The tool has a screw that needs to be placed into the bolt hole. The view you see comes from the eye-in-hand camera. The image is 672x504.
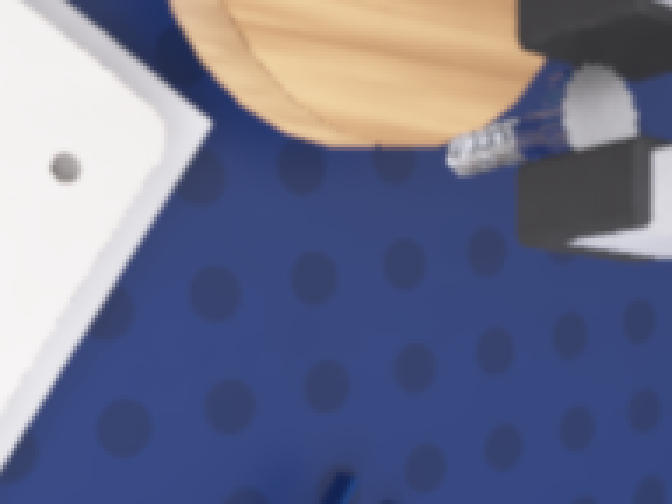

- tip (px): [461, 154]
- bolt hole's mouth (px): [65, 167]
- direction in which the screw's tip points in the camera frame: [-0.66, 0.00, 0.75]
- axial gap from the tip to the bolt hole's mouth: 86.0 mm
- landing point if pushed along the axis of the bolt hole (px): [116, 183]
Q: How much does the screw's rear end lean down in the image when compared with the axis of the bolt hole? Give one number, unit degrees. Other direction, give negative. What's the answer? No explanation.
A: -6
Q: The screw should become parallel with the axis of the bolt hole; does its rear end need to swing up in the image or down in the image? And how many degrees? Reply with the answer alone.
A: 6° down
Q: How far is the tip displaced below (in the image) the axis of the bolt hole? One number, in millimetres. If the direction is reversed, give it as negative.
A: 2.9
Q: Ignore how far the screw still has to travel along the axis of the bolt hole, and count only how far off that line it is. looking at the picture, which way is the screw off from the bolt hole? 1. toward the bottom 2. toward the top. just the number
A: 1
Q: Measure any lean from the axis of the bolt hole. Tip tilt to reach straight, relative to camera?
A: 6° away from the camera.
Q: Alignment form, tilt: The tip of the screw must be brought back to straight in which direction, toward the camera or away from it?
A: The tip must be brought back 6° away from the camera.
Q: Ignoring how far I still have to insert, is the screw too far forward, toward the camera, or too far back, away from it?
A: It's too far back.
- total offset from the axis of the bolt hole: 8.0 mm
